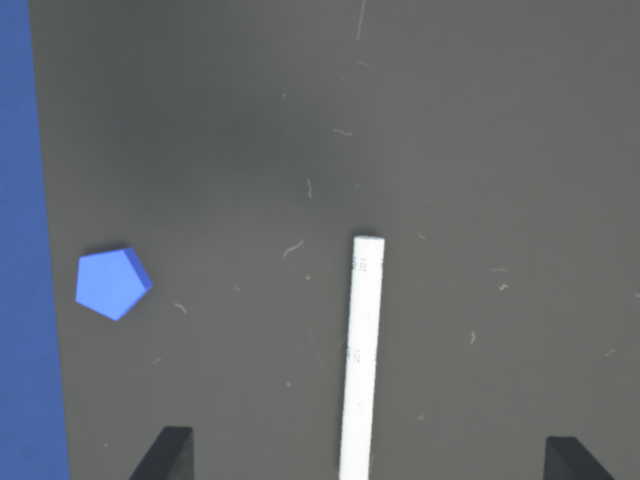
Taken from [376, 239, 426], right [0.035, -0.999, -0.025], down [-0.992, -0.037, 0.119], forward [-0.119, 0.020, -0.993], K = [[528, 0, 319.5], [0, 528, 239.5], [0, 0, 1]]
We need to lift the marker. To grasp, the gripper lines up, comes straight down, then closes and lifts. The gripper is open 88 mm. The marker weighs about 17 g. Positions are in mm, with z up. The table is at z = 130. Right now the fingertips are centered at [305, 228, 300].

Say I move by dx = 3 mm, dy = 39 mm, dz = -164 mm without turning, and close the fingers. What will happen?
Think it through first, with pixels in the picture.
Open fingertips: [200, 296] and [357, 299]
Their height above the table: 6 mm
Way in: a finger hits the marker at [365, 317].
Answer: A finger hits the marker on the way in.
